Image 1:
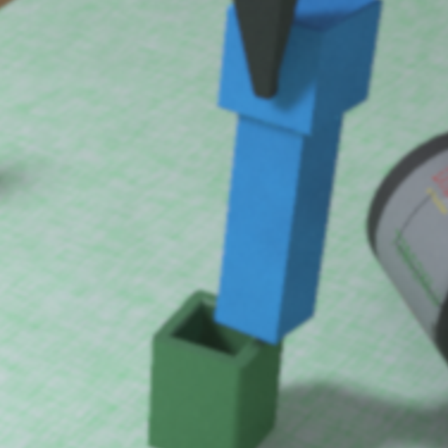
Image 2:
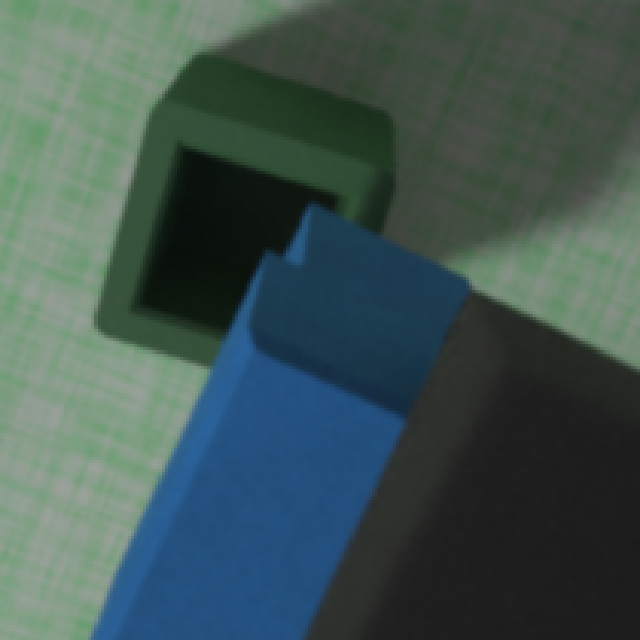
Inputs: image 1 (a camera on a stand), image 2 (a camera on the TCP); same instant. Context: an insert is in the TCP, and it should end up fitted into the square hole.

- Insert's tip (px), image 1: (264,318)
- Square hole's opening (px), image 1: (219,327)
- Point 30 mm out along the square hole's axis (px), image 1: (225,245)
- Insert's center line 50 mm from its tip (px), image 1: (284,166)
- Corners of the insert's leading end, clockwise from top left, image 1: (215,320), (254,294), (314,316), (275,343)
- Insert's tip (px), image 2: (352,318)
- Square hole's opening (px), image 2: (242,254)
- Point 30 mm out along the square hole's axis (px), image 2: (221,324)
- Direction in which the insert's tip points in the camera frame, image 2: [-0.02, -0.25, 0.97]
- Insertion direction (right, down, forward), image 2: [0.00, -0.33, 0.94]
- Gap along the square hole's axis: 9.1 mm
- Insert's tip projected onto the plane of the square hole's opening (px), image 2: (353,297)
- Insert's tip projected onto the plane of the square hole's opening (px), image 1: (262,343)
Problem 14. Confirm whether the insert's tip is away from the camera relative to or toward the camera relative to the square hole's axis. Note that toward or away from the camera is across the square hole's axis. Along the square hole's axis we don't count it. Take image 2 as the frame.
Away
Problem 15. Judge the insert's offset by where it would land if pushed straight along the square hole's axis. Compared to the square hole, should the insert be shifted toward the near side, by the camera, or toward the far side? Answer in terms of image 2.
Toward the near side, 3.1 mm.
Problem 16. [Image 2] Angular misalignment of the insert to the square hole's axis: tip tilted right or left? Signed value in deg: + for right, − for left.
0
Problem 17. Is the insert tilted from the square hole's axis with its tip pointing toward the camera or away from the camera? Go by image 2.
Away
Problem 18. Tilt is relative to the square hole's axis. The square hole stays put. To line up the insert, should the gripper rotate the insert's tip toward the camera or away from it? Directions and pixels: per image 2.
Rotate the tip 5° toward the camera.
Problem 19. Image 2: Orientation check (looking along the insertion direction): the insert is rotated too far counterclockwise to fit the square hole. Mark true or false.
False
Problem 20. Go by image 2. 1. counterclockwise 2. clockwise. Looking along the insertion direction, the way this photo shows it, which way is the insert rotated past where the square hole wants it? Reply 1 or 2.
2
